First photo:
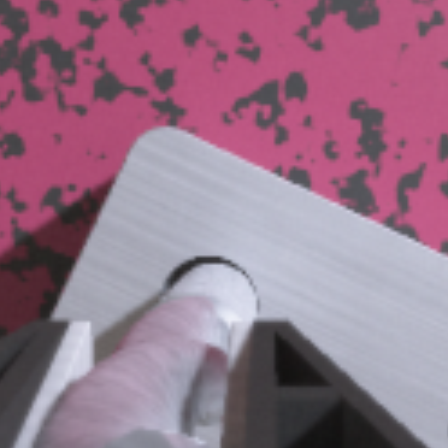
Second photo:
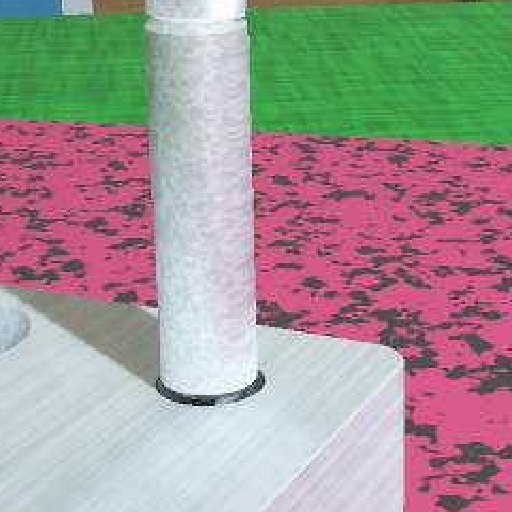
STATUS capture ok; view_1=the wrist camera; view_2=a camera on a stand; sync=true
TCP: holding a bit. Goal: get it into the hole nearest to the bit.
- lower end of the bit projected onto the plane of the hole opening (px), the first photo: (214, 305)
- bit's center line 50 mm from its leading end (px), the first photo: (190, 354)
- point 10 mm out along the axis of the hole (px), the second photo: (207, 314)
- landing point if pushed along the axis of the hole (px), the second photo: (209, 384)
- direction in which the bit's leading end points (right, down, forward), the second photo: [0.00, 0.95, 0.31]
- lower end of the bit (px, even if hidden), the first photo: (214, 305)
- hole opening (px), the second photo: (210, 381)
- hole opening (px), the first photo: (208, 305)
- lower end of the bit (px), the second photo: (209, 383)
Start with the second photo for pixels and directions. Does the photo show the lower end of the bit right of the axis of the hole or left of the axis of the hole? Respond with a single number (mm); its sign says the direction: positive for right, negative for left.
-0.1
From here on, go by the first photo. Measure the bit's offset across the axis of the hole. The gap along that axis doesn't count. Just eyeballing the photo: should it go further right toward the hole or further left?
It should go further left.
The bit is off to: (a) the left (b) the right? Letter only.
b
